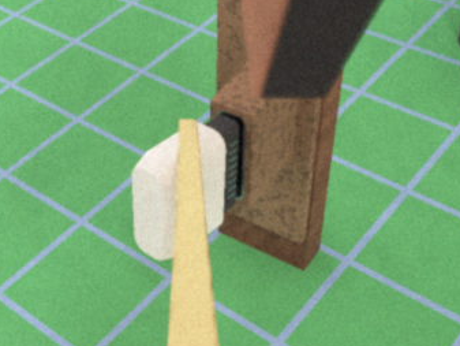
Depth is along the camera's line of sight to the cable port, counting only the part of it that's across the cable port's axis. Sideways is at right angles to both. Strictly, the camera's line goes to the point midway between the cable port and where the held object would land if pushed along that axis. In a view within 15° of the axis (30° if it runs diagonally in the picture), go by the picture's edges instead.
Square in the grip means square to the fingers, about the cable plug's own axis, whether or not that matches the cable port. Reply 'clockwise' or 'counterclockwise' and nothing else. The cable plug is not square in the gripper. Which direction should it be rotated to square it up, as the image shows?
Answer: clockwise
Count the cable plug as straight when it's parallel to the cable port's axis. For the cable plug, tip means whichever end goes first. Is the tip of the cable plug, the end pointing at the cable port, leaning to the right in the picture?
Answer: Yes
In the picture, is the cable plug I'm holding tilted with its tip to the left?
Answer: No
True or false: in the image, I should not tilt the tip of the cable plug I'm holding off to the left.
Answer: False
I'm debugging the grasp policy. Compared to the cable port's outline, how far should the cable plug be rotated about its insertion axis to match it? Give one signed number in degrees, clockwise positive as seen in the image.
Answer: 3°
